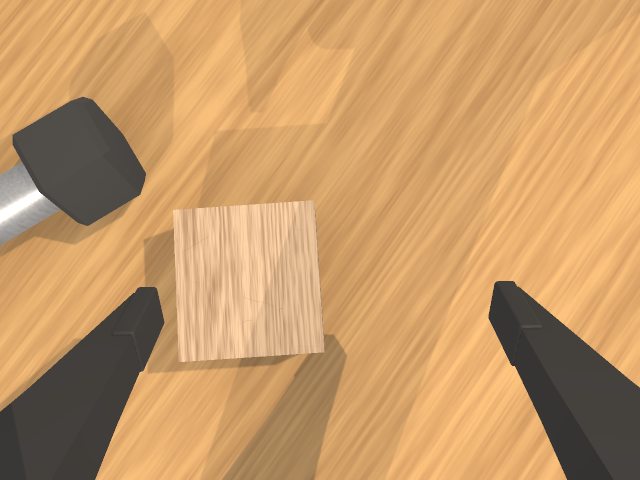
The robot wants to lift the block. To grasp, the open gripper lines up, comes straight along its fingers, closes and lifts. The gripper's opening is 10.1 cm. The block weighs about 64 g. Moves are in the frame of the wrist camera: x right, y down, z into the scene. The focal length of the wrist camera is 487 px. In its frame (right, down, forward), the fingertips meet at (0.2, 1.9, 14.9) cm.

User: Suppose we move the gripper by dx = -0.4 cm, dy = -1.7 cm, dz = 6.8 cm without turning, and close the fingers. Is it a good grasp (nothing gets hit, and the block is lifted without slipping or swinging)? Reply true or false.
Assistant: false

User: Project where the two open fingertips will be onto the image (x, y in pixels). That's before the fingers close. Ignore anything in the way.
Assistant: (202, 246) and (429, 242)

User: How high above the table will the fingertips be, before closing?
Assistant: 0.7 cm

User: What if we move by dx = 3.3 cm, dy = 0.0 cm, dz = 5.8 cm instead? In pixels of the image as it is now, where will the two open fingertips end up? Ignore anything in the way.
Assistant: (284, 287) and (521, 283)

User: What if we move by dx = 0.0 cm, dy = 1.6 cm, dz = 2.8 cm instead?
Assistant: (186, 340) and (463, 335)

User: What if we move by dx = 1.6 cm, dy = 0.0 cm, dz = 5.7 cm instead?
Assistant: (241, 287) and (480, 283)

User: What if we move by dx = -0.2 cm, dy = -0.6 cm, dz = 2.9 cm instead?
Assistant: (181, 278) and (457, 273)
